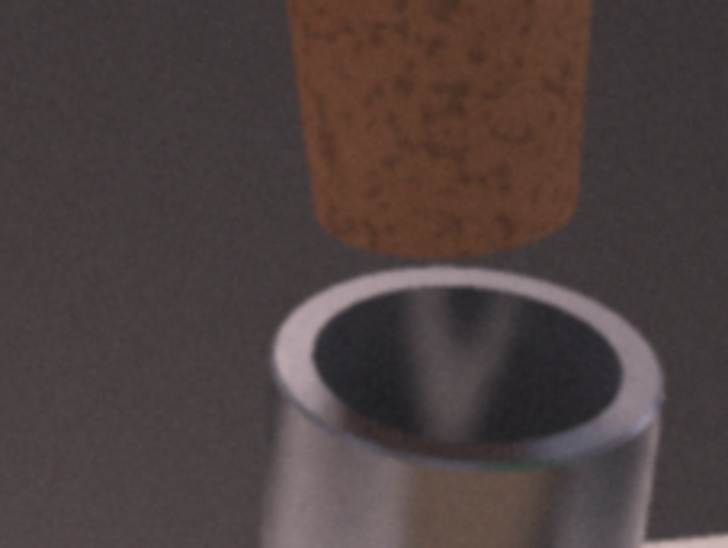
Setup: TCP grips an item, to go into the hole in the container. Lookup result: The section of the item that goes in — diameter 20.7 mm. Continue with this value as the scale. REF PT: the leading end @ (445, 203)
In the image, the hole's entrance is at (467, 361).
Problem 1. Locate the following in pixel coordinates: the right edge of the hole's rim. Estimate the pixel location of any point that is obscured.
(623, 375)
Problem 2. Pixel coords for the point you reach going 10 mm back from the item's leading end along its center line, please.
(441, 55)
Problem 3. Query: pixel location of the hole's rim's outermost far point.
(474, 286)
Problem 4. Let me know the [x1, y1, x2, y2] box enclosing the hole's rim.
[311, 285, 623, 443]
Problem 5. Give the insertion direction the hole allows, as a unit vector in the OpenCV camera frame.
[-0.07, 0.73, 0.68]
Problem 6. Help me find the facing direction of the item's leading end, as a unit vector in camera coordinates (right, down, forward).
[0.04, 0.78, 0.63]
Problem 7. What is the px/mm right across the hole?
14.7
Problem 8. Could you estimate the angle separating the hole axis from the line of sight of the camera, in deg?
61 degrees
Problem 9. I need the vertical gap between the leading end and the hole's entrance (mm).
10 mm
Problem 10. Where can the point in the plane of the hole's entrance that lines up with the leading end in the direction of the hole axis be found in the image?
(434, 336)
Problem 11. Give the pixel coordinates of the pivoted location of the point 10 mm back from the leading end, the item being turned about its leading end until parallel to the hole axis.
(458, 59)
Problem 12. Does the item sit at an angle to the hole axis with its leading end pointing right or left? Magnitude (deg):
Right, 6 degrees
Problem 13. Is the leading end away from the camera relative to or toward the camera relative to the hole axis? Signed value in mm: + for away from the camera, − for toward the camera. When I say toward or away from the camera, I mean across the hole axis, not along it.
3
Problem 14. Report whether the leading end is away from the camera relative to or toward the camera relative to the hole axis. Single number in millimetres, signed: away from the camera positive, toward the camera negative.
3
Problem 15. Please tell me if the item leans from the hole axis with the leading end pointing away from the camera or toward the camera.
Toward
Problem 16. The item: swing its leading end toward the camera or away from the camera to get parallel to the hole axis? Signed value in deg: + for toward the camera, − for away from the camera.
-4
